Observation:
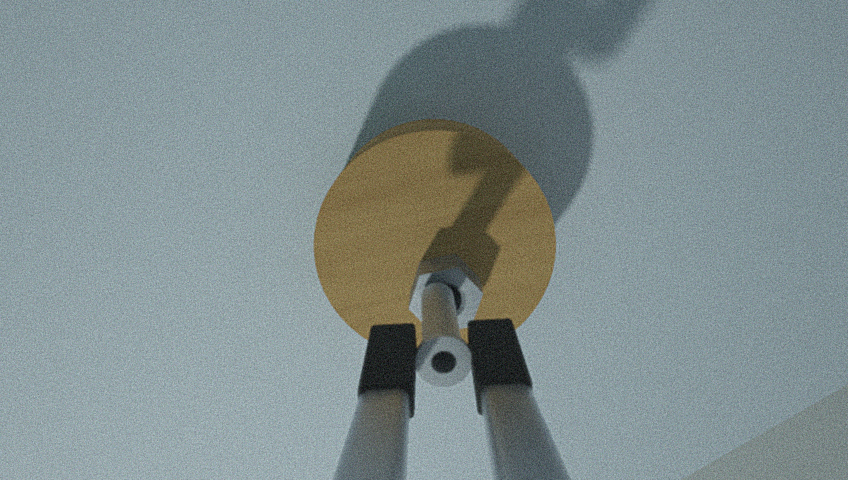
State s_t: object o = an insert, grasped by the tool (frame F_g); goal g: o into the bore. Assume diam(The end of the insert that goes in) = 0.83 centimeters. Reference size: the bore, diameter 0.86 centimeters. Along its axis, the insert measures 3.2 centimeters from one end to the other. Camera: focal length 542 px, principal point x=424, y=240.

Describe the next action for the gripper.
Shift the insert 2 mm right and 2 mm farther from the camera. Then guide it straight in.
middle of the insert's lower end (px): x=437, y=297
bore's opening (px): x=445, y=301
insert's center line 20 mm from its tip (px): x=440, y=334
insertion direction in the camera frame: [0.01, -0.32, 0.95]
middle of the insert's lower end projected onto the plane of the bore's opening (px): x=437, y=294
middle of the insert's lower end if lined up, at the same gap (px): x=446, y=304
